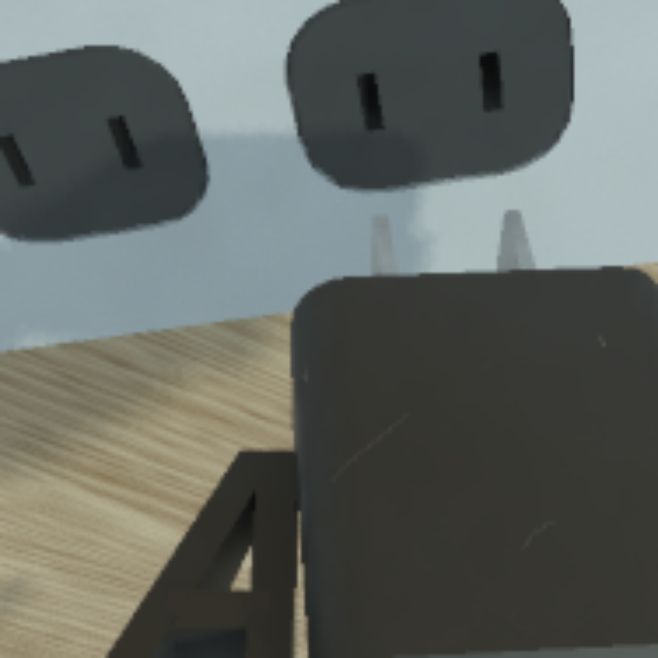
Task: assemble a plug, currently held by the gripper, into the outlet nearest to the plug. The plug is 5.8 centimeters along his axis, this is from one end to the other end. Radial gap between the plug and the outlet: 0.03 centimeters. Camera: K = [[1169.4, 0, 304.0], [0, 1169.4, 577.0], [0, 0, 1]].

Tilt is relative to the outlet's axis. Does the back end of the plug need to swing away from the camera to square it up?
Yes

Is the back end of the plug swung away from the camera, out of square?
No

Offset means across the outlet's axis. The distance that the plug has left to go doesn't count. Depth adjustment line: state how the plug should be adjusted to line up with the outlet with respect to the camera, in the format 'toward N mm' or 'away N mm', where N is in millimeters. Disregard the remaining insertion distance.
toward 3.4 mm

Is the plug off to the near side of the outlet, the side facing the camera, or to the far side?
far

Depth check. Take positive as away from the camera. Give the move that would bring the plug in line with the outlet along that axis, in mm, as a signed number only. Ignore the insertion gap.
-3.4

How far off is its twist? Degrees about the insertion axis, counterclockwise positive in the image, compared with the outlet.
-11

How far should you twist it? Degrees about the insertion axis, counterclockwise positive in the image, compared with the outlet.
+11

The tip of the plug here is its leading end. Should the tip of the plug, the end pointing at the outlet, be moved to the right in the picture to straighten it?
Yes

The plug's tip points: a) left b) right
a

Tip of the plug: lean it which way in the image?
Right
